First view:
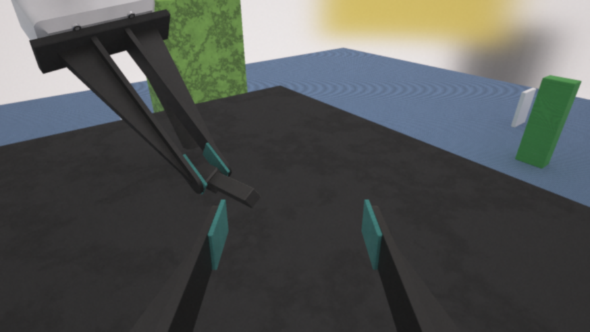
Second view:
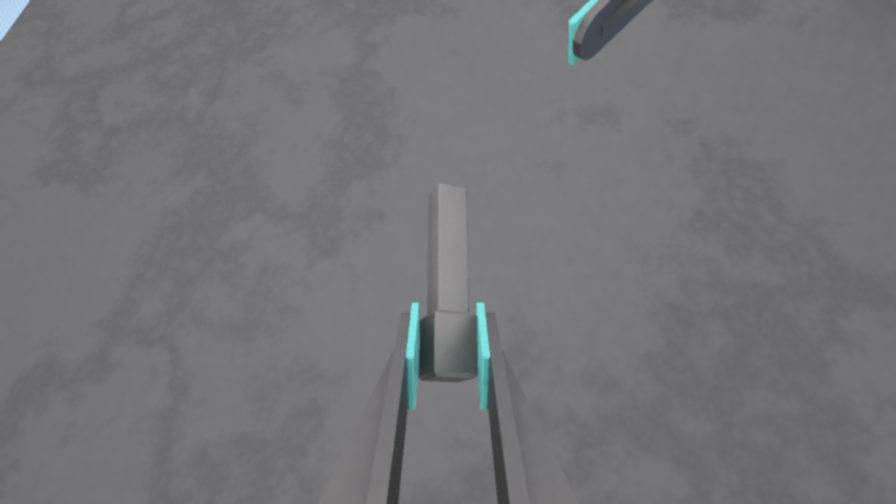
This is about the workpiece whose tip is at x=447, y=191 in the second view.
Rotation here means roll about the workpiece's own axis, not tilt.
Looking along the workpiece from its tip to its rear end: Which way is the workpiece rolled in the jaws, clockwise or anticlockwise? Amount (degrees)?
23 degrees anticlockwise
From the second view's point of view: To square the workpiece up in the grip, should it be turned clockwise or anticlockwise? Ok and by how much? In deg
23 degrees anticlockwise
